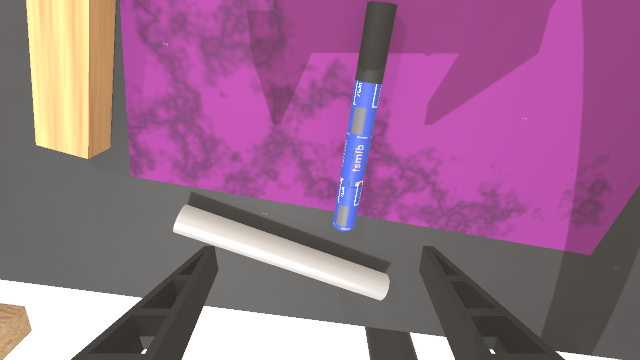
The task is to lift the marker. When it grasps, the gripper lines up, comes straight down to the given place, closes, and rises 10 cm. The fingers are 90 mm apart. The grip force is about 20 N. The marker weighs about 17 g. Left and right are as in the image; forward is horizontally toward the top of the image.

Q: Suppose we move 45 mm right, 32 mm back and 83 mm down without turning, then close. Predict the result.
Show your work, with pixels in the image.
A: Open fingertips: [318, 219] and [442, 219]
Their height above the table: 5 mm
Way in: clear.
The fingers overlap it by 11 mm from their tips.
Width at the pads: 16 mm
Once gripped, the pads press on it head-on.
Weight: about 17 g
Center of mass: [360, 130], 68 mm horizontally from the middle of where it's gripped
The pads can hold that.
Answer: It's held firmly, and lifts cleanly.
